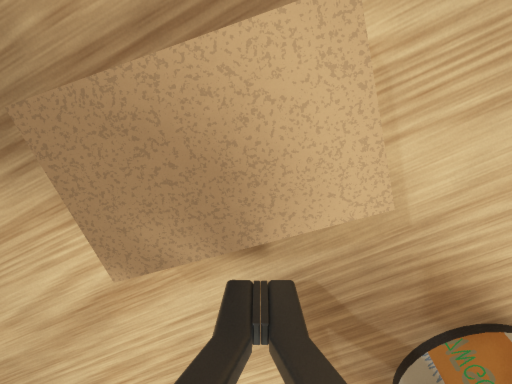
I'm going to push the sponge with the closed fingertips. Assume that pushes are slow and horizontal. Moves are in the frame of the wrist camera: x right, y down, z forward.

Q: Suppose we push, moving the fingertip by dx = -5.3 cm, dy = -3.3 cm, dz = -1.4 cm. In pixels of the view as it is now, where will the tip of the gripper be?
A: (96, 199)

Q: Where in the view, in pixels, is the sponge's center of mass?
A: (217, 148)

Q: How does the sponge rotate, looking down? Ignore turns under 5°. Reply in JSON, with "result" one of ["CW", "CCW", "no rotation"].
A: {"result": "CW"}
